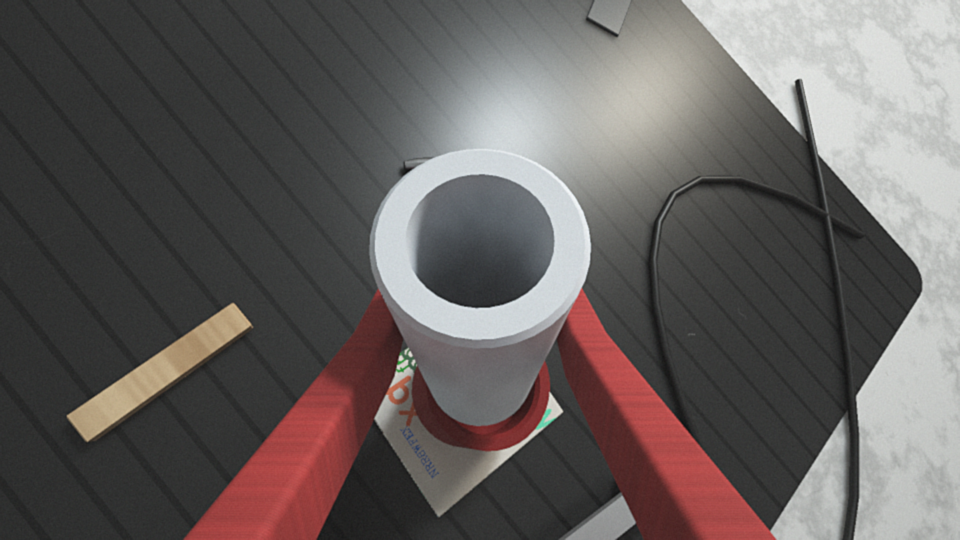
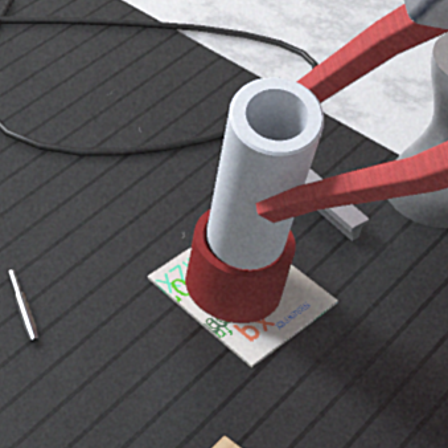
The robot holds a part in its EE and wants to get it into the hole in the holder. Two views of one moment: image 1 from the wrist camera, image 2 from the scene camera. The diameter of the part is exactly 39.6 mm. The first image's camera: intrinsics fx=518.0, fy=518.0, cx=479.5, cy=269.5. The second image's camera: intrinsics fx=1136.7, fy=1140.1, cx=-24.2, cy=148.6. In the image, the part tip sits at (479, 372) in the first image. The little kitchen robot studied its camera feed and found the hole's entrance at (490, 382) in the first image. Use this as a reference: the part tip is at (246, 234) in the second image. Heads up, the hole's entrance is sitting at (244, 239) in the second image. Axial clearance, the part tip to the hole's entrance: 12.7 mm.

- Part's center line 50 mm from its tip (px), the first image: (479, 336)
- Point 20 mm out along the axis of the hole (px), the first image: (505, 378)
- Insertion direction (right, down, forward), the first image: [-0.27, 0.28, 0.92]
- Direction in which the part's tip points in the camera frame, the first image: [0.00, 0.39, 0.92]
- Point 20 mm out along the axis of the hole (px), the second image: (251, 213)
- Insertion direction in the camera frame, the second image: [-0.01, 0.73, 0.69]
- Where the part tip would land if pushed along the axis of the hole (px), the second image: (242, 250)
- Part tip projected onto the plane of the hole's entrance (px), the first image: (471, 375)

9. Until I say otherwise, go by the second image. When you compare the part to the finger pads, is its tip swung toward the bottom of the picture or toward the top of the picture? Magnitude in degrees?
0°

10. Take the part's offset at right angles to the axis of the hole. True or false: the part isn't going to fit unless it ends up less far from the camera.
False

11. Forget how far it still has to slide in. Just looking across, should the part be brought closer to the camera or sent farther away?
farther away

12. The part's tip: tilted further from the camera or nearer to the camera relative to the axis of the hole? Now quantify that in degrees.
Further, 17°

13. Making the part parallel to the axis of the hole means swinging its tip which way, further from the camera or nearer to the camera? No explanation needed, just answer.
Nearer
